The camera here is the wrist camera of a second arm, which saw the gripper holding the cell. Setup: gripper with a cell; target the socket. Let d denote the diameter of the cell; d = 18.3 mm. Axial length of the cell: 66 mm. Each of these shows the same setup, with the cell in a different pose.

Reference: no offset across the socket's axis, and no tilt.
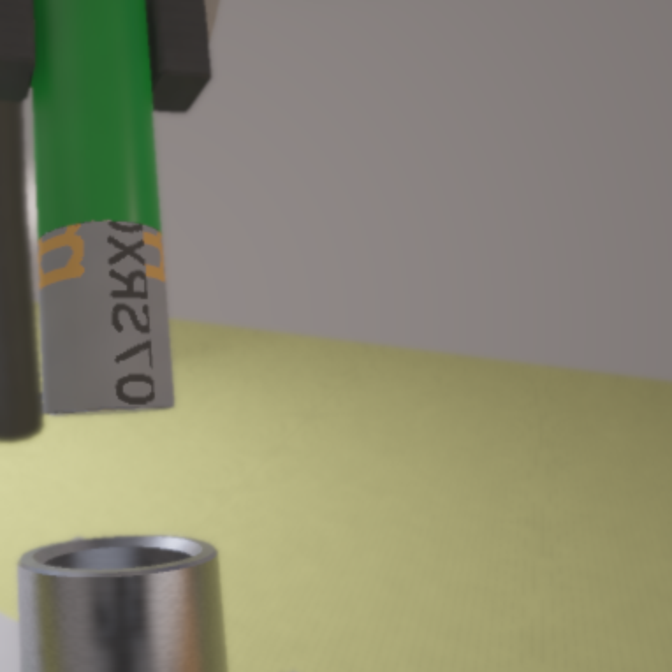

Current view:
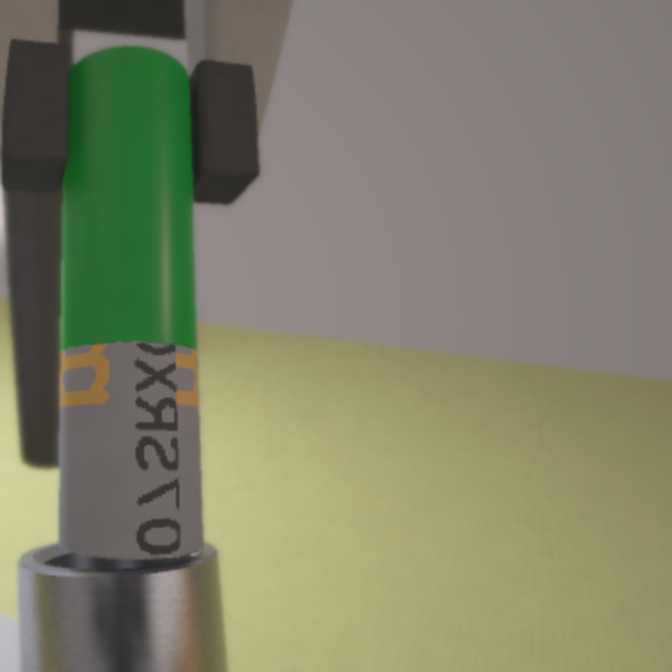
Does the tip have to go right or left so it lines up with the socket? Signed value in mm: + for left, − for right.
+1.8

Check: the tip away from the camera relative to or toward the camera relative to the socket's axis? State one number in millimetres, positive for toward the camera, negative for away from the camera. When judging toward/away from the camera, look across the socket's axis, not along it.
+4.9
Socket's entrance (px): (117, 550)
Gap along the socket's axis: 1.1 mm

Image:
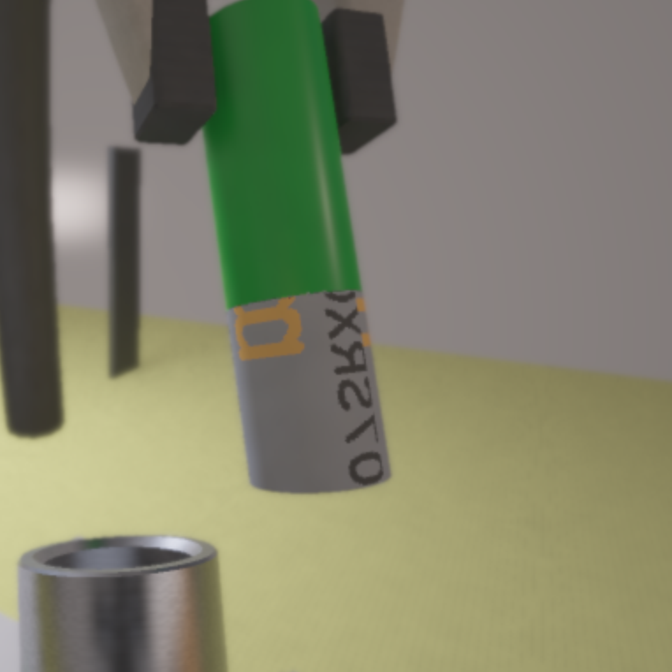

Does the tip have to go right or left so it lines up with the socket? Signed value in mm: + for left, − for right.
+27.4
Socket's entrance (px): (117, 550)
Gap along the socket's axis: 7.5 mm

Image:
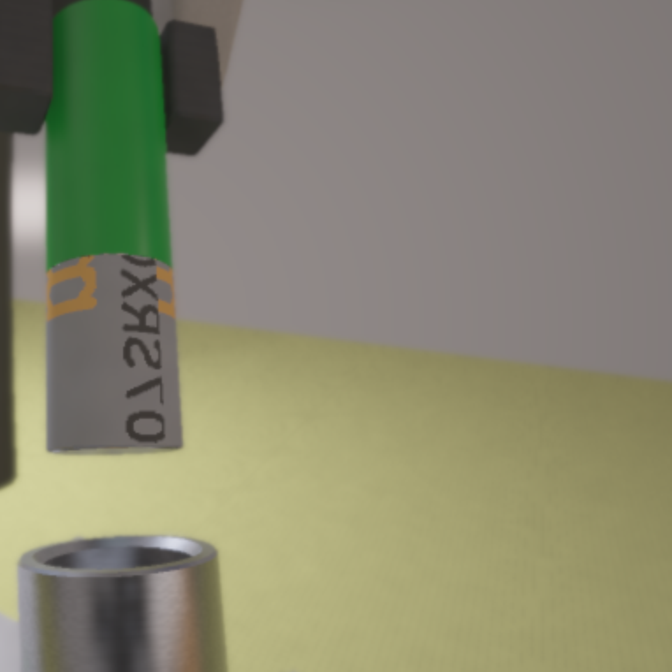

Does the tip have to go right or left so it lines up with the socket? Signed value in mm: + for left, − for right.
+0.4

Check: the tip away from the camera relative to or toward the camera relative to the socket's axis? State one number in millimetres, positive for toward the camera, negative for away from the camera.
+2.5
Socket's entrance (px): (117, 550)
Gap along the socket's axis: 12.9 mm

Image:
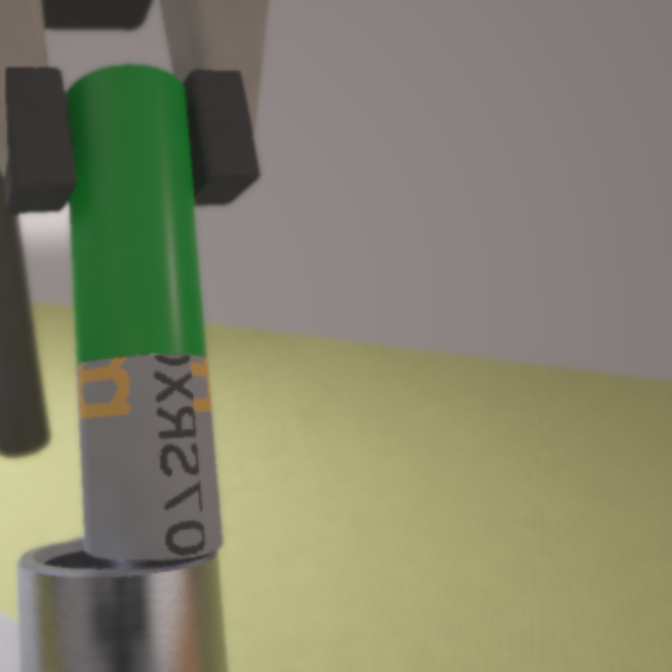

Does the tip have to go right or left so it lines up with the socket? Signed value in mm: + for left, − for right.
+4.8

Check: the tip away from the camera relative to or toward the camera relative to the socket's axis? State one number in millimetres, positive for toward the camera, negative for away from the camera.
+0.5
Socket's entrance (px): (117, 550)
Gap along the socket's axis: 0.2 mm

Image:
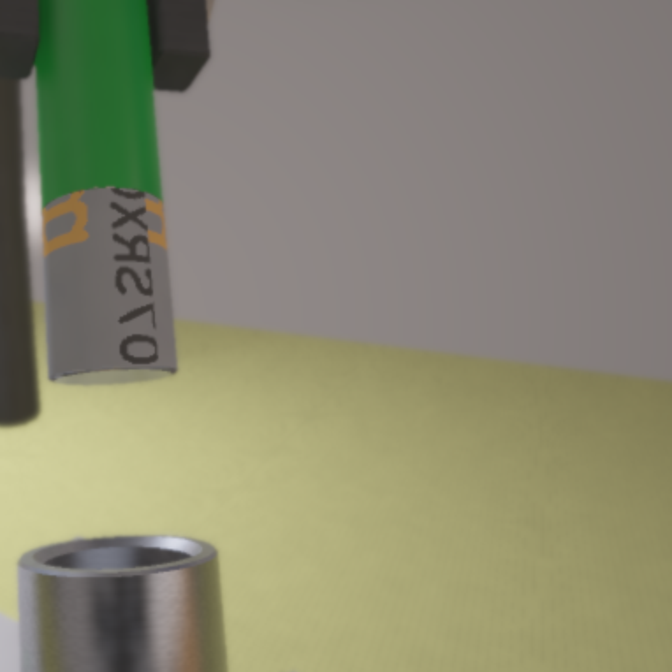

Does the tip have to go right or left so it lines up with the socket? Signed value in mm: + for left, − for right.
+0.8

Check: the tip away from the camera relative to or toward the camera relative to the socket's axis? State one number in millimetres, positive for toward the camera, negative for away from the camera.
-0.2
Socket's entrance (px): (117, 550)
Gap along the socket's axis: 22.9 mm

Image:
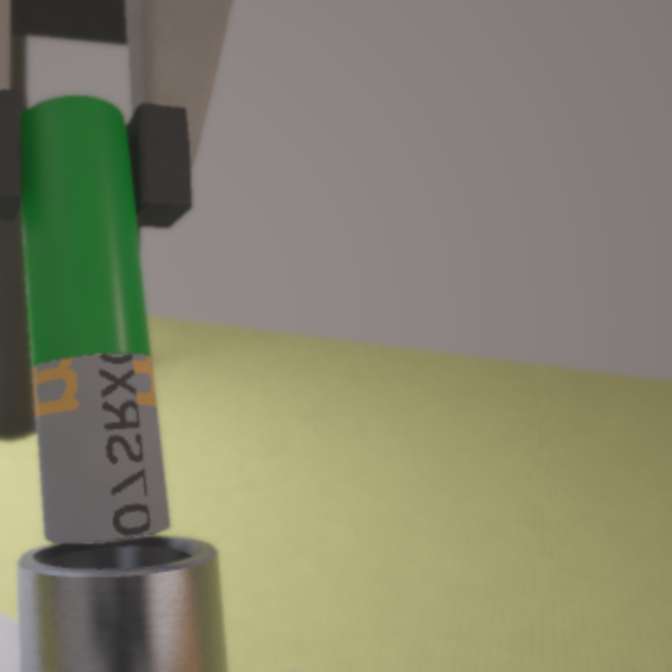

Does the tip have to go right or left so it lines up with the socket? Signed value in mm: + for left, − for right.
-1.2

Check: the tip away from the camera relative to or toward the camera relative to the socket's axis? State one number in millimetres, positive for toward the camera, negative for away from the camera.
-6.1
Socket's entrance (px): (117, 550)
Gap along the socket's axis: 1.2 mm

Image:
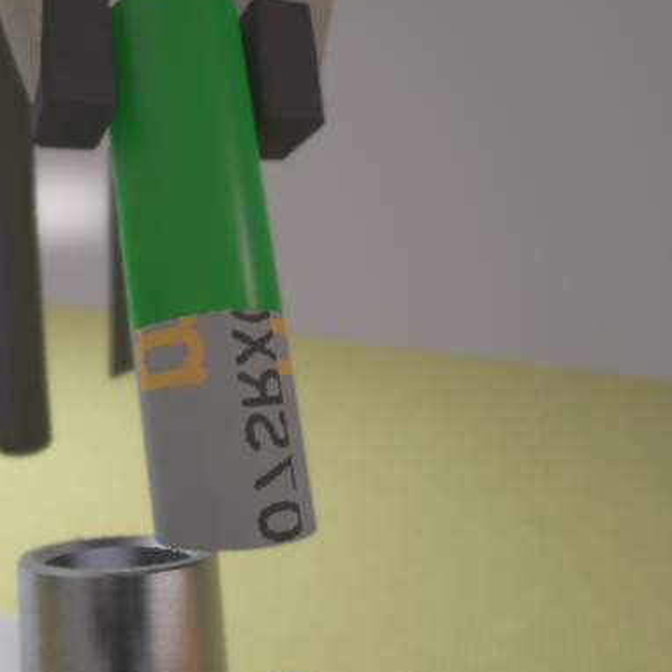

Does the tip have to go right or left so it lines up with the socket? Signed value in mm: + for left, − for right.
+14.5

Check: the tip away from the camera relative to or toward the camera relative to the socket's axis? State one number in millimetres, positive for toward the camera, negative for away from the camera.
+10.6
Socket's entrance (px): (117, 550)
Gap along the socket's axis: 3.1 mm
